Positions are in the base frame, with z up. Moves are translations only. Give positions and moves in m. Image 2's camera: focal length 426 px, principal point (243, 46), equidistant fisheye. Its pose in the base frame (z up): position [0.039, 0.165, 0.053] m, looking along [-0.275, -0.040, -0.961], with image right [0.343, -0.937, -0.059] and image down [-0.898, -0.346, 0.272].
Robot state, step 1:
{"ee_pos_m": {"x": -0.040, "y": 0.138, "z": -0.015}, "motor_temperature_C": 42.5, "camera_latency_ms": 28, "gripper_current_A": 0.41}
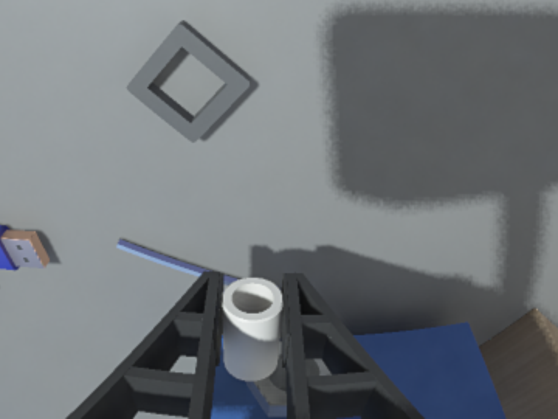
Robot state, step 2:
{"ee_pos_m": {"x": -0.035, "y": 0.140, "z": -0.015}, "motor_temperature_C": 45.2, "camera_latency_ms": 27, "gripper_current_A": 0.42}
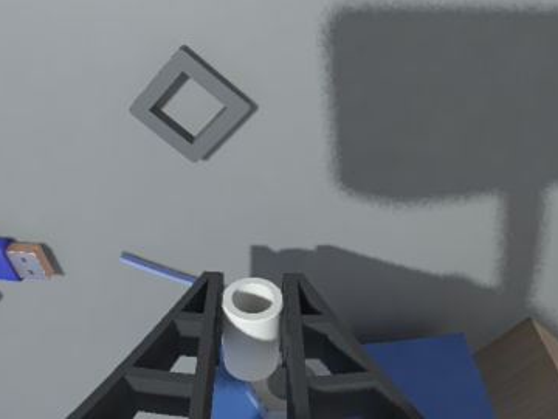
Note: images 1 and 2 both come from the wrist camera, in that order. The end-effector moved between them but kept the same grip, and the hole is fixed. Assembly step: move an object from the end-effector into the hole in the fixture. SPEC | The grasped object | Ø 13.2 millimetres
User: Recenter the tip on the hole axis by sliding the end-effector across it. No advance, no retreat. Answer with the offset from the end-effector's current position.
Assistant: {"x": 0.004, "y": -0.010, "z": 0.000}
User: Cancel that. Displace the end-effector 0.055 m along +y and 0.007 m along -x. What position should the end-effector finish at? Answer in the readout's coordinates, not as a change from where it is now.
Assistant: {"x": -0.042, "y": 0.195, "z": -0.015}
